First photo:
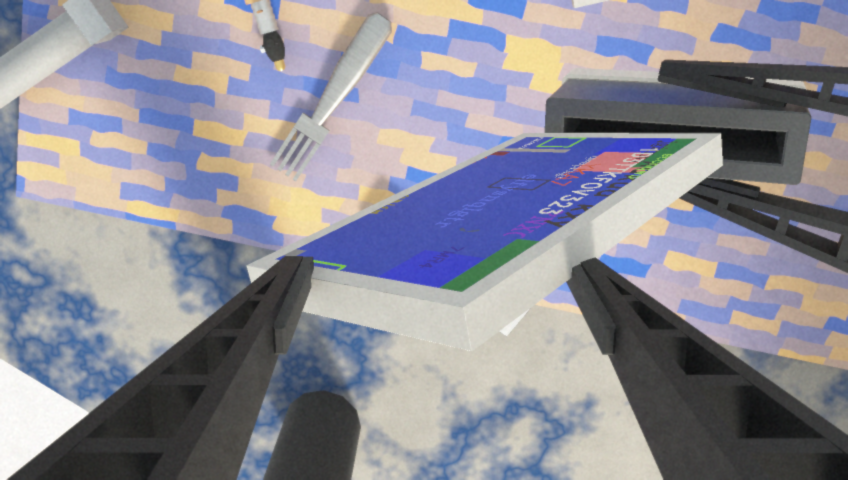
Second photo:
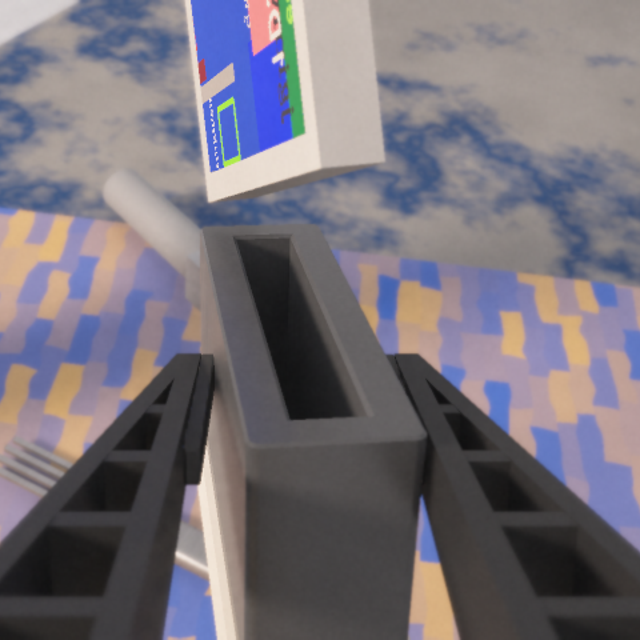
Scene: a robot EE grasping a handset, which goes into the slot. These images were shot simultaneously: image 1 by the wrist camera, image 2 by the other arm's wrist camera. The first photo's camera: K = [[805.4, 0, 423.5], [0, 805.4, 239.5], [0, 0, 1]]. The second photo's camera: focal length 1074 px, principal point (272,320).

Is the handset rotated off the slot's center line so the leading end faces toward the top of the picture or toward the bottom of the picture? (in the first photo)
Up
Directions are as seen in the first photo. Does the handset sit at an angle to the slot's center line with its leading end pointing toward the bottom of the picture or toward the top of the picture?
Up
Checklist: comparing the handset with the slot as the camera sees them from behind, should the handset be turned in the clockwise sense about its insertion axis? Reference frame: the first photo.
Yes
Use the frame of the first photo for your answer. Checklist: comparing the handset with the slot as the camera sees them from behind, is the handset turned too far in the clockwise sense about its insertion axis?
No
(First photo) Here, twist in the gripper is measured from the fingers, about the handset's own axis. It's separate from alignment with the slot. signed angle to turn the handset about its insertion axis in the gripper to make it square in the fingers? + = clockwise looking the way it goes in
+14°
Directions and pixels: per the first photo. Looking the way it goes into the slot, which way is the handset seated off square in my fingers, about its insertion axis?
Counterclockwise
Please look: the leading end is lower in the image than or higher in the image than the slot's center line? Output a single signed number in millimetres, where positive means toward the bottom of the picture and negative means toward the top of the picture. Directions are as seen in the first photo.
0
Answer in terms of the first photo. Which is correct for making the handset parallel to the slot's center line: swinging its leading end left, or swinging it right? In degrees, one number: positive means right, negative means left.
-21
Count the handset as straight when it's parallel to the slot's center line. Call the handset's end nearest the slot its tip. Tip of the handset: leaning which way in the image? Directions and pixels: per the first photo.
Right
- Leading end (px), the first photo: (615,147)
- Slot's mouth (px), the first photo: (668,140)
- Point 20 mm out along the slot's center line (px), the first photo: (663,157)
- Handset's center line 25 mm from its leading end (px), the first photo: (570,173)
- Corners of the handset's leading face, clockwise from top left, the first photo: (524,132), (721,133), (722,165), (527,159)
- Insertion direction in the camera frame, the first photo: [0.34, -0.35, 0.87]
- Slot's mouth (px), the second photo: (290,309)
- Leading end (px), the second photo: (281,186)
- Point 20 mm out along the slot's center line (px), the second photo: (294,180)
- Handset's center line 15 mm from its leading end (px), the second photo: (270,89)
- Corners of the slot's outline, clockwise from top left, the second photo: (236,236), (290,234), (368,414), (290,418)
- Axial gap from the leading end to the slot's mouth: 15 mm
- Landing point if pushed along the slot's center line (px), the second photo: (279,273)
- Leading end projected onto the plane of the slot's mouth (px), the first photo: (621,135)
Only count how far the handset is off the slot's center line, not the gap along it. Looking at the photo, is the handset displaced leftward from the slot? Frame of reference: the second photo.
Yes
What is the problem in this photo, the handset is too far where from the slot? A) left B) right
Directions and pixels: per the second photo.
A
